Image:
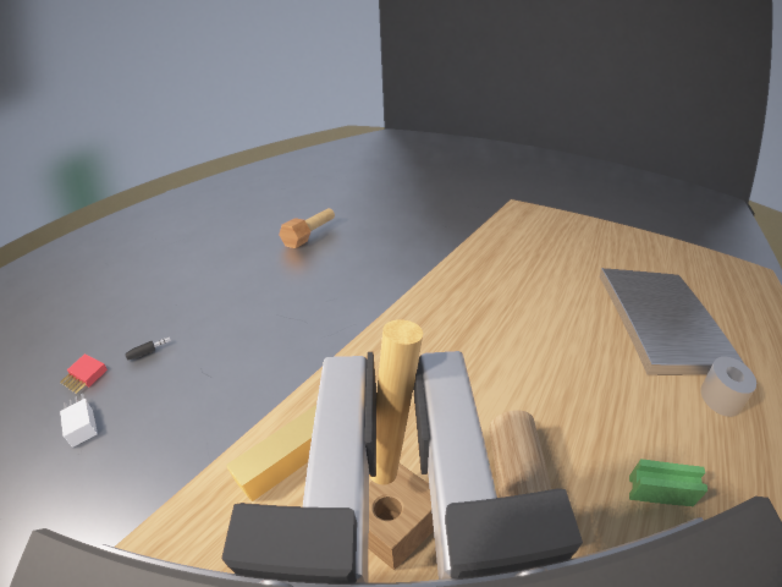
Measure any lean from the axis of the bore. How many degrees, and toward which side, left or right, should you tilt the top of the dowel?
7 degrees, left
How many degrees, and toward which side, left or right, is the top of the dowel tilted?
7 degrees, right
